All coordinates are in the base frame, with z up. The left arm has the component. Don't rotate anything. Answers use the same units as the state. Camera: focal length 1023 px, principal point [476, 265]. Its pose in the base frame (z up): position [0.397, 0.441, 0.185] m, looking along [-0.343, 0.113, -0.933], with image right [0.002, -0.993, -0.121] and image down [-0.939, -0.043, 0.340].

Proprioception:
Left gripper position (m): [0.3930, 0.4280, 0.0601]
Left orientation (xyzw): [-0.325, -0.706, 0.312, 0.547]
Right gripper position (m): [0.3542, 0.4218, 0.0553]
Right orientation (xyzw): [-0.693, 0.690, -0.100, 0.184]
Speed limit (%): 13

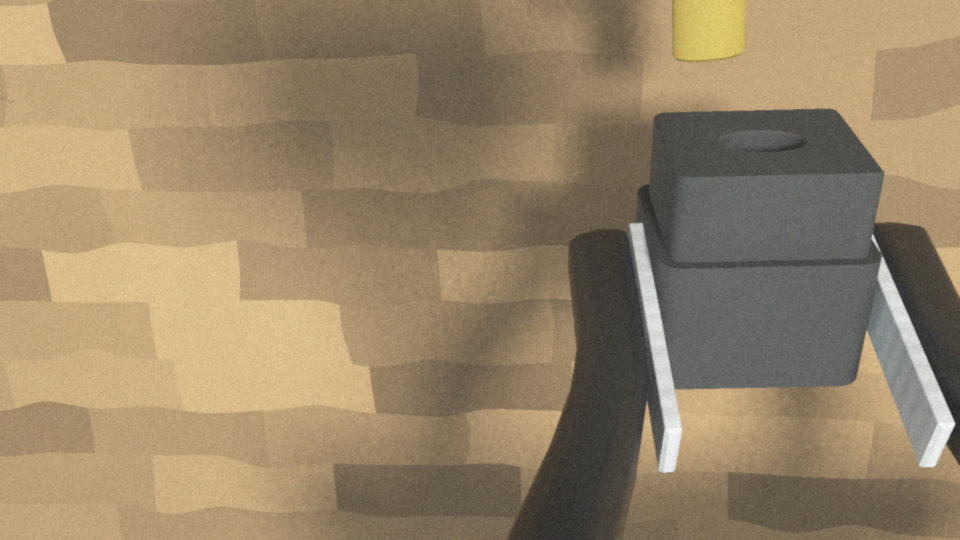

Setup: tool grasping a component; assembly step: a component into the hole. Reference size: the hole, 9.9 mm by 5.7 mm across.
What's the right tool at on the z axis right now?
0.0553 m
